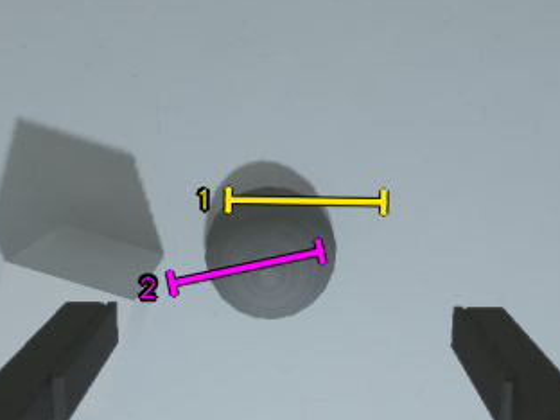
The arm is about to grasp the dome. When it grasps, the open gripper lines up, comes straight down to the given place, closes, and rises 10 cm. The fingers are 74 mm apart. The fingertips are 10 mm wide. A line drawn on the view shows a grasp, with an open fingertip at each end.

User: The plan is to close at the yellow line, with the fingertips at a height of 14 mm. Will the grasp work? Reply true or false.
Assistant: false
